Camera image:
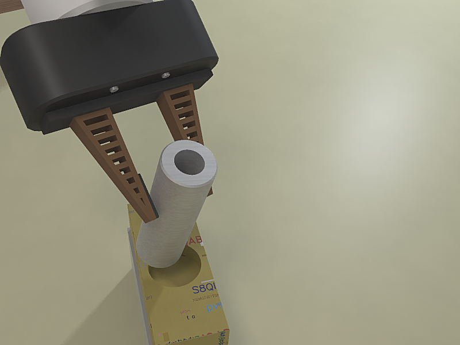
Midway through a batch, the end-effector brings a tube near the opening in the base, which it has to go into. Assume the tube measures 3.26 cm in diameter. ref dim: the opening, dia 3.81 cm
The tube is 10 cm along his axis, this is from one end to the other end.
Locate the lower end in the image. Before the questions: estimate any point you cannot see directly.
(159, 246)

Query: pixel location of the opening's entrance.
(174, 264)

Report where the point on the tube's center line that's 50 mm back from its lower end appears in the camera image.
(172, 209)

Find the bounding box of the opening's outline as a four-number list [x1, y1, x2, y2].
[147, 243, 201, 287]

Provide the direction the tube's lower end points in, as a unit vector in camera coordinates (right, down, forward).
[-0.27, 0.57, 0.77]

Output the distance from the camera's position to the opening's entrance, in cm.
37.9 cm

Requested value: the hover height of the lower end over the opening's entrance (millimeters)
15.8 mm

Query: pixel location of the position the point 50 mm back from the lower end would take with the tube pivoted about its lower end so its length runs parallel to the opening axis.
(156, 197)

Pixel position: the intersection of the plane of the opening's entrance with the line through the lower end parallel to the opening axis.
(160, 260)

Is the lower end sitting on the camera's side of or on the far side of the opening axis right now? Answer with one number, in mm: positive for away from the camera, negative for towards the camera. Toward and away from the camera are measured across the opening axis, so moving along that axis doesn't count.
4.6

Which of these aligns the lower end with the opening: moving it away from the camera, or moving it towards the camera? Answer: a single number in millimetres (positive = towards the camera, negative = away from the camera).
4.6

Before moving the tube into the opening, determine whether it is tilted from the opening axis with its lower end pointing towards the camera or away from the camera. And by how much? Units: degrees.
Away, 10 degrees
